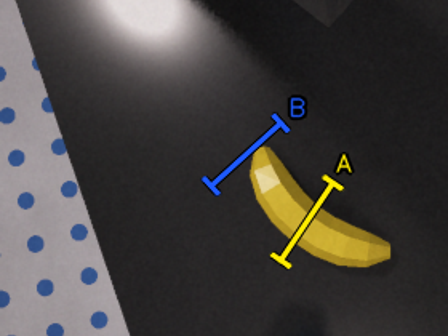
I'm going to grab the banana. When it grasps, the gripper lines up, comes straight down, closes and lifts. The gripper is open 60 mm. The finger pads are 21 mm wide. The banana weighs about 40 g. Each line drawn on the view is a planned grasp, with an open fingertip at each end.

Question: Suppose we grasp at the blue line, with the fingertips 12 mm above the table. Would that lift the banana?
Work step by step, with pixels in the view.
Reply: Open fingertips: [211, 186] and [280, 123]
Way in: clear.
The fingers overlap it by 4 mm from their tips.
They meet a corner or a slope.
That's too steep for friction to hold.
Answer: No.
